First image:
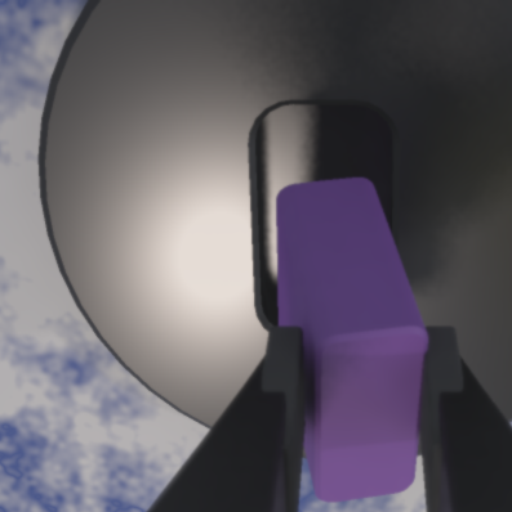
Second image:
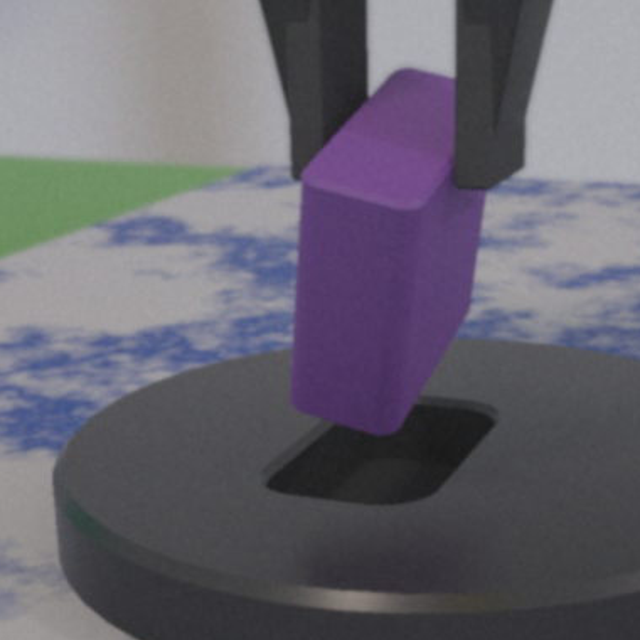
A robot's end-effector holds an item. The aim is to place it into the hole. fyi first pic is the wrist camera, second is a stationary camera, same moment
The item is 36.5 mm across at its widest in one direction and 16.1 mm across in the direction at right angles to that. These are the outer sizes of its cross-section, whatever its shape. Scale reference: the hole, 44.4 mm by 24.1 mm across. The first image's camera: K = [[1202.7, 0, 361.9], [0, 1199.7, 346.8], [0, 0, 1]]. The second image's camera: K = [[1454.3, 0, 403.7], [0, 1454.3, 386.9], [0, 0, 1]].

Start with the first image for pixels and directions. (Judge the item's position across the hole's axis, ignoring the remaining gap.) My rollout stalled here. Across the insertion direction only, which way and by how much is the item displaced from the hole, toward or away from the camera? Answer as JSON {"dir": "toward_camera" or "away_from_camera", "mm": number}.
{"dir": "away_from_camera", "mm": 1.2}
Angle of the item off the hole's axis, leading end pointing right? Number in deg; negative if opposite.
-13
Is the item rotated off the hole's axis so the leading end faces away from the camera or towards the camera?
towards
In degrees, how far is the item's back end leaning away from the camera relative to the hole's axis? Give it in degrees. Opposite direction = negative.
16
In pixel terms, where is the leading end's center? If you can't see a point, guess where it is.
(323, 265)
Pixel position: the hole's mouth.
(324, 227)
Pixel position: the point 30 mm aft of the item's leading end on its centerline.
(360, 391)
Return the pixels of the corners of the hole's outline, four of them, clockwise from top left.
(253, 106), (394, 106), (390, 338), (261, 338)
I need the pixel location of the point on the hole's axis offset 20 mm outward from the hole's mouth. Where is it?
(321, 272)
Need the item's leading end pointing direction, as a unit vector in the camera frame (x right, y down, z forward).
[-0.21, -0.68, 0.70]
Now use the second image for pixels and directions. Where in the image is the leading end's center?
(383, 355)
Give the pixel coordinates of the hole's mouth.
(386, 443)
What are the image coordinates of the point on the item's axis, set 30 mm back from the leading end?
(402, 174)
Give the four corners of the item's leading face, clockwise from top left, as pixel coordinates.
(379, 282), (468, 307), (388, 439), (289, 408)
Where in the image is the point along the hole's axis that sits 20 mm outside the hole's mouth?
(385, 313)
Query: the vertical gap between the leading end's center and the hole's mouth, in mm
14.1 mm
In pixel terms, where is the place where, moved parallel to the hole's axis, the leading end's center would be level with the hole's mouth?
(385, 446)
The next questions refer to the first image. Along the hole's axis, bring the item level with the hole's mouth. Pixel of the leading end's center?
(326, 234)
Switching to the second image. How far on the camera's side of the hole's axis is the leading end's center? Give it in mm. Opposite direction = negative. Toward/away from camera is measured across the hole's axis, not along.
1.2
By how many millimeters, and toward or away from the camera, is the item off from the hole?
1.2 mm toward the camera.
